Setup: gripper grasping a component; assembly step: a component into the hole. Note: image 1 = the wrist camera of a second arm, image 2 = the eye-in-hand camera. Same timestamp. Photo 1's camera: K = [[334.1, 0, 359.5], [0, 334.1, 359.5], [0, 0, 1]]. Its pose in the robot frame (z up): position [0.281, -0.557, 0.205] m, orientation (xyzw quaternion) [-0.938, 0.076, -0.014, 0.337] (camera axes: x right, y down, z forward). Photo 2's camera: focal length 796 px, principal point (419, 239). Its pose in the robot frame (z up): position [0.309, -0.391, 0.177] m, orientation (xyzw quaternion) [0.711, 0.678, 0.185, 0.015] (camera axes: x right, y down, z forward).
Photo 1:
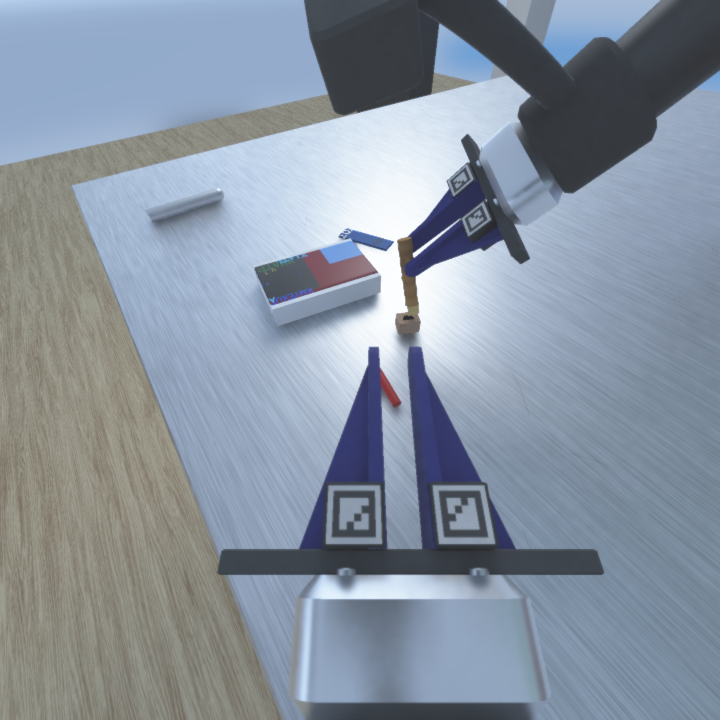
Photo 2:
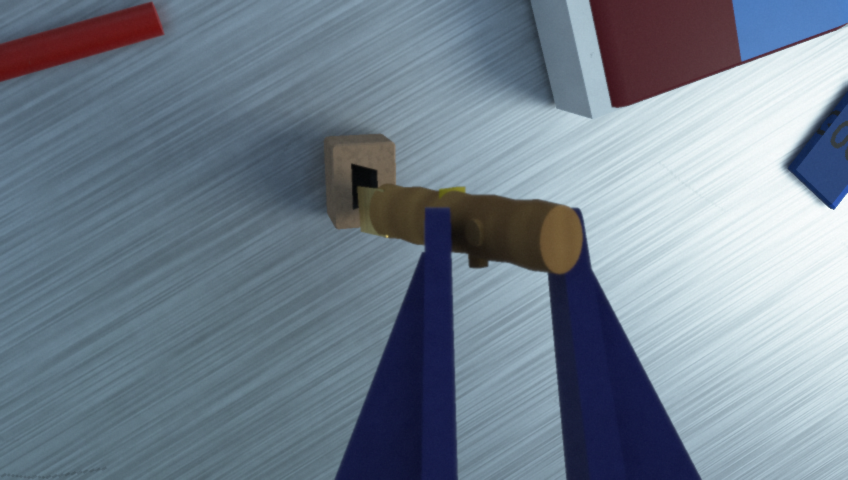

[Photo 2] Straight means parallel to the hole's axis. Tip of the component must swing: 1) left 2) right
2

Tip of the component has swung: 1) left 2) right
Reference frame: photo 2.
1

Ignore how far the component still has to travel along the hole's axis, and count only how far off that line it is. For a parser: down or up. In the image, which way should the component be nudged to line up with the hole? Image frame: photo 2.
up

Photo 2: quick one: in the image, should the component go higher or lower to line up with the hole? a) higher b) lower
a

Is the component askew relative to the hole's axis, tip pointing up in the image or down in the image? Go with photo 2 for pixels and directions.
down

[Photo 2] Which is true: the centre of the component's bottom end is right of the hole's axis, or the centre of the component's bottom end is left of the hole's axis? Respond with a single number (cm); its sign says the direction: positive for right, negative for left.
0.02
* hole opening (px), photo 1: (408, 317)
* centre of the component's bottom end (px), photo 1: (413, 313)
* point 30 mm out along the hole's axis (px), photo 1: (411, 288)
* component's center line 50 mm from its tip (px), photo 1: (405, 253)
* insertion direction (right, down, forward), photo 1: [0.03, 0.63, 0.77]
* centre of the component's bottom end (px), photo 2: (369, 207)
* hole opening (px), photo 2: (364, 186)
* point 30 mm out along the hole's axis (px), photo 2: (394, 220)
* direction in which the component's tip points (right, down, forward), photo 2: [-0.52, -0.11, 0.84]
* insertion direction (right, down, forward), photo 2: [-0.24, -0.27, 0.93]
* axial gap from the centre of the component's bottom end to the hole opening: 0.36 cm
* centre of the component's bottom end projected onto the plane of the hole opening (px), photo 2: (366, 203)
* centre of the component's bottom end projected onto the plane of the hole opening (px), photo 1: (412, 316)
